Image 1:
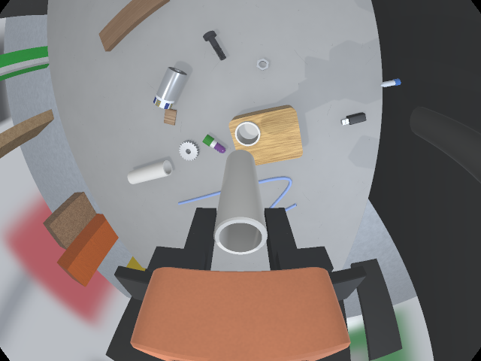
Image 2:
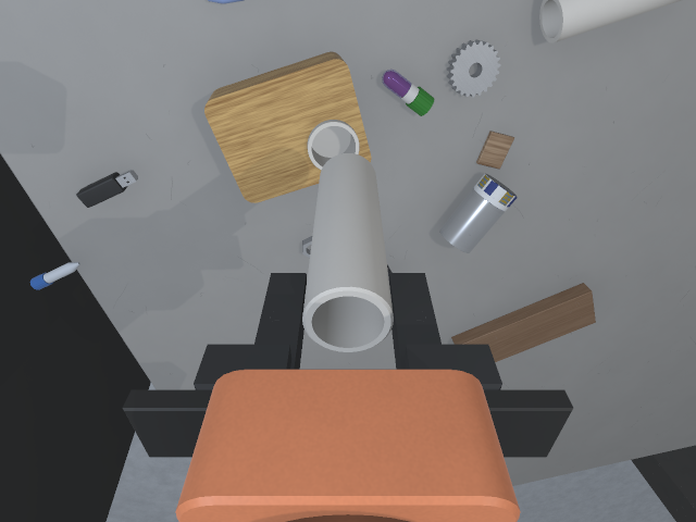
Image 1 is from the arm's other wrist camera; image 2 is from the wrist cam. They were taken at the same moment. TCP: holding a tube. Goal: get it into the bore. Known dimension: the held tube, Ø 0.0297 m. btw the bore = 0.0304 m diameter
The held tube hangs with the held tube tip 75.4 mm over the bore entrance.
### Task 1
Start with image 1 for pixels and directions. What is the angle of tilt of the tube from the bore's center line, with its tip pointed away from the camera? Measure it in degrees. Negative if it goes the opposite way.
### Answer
5.1
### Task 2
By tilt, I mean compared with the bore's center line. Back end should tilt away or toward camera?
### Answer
away
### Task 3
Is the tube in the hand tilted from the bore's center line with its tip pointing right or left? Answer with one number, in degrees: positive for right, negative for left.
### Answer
-6.5
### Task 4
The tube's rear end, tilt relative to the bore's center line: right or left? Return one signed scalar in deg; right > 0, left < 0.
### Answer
6.5
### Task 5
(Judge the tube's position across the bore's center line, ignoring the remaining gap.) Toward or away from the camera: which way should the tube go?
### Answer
Toward the camera
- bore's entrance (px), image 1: (247, 134)
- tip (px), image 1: (240, 163)
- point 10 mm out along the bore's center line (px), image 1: (246, 136)
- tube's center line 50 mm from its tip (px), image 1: (240, 187)
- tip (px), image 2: (348, 180)
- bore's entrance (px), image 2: (333, 148)
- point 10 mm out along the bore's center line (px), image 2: (335, 153)
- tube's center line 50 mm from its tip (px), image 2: (348, 232)
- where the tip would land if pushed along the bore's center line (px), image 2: (333, 136)
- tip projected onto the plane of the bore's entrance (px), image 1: (247, 140)
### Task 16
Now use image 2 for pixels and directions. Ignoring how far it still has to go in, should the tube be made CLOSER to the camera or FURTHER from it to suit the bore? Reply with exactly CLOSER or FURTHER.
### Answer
FURTHER
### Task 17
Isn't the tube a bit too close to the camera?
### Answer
Yes
